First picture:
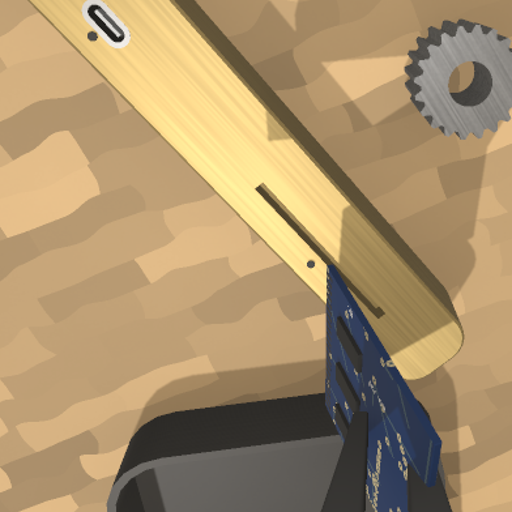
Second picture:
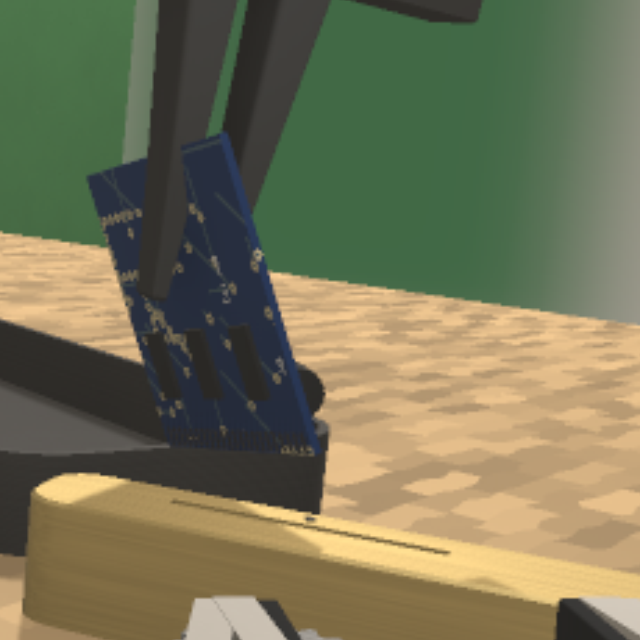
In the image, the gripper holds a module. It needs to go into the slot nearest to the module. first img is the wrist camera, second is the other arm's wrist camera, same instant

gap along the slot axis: 8.4 mm
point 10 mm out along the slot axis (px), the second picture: (310, 468)
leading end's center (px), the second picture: (239, 449)
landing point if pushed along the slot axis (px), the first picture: (328, 322)
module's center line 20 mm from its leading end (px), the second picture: (206, 343)
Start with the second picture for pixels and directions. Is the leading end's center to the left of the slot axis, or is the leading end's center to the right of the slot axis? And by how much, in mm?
left, 12.4 mm
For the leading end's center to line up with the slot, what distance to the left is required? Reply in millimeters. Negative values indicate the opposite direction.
-12.4
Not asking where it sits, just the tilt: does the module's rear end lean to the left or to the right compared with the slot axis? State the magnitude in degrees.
left, 22°
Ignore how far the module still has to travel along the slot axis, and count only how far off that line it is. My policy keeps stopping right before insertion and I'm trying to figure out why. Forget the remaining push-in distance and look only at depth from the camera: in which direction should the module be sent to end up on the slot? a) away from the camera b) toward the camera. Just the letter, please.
b
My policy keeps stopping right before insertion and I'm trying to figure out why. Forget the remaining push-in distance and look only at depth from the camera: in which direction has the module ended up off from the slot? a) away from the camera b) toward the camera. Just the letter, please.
a
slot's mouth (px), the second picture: (304, 526)
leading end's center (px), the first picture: (328, 339)
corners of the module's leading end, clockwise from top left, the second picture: (170, 446), (176, 443), (320, 452), (312, 456)
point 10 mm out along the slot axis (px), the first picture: (323, 270)
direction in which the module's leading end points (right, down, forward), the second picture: [0.30, 0.95, 0.11]
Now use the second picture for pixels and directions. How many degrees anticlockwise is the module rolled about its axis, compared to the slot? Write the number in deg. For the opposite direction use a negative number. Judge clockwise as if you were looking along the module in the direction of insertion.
-39
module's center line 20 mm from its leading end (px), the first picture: (358, 395)
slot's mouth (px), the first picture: (323, 254)
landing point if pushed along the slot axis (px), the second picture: (234, 494)
